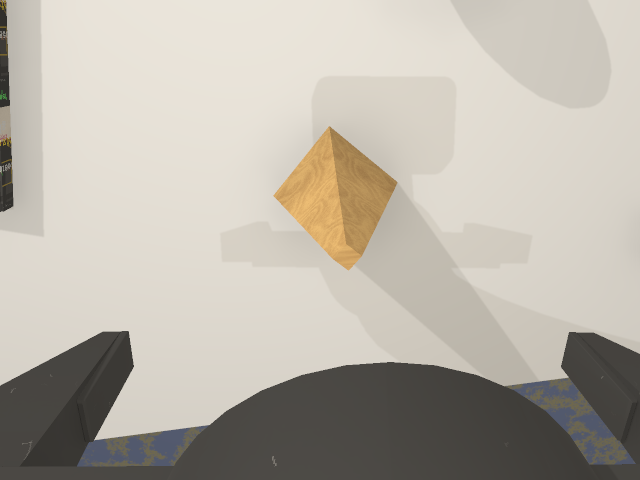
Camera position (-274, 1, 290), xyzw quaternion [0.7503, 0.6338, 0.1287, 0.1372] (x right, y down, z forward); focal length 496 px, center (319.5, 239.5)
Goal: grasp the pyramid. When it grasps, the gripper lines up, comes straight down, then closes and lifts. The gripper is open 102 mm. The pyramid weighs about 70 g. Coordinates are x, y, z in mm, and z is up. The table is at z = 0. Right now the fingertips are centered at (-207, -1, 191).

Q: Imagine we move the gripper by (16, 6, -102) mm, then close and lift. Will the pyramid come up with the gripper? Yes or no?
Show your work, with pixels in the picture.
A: Open fingertips: (233, 242) and (466, 243)
Their height above the table: 88 mm
Way in: clear.
The fingers overlap it by 14 mm from their tips.
Width at the pads: 20 mm
Once gripped, the pads press on it about 15° from head-on.
Weight: about 70 g
Center of mass: (338, 204), 0 mm horizontally from the middle of where it's gripped
The pads can hold that.
Answer: Yes

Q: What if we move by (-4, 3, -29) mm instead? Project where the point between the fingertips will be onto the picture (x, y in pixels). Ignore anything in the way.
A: (350, 278)

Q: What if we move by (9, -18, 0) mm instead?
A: (284, 389)

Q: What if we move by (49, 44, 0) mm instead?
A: (538, 477)

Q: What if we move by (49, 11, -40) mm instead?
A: (393, 394)
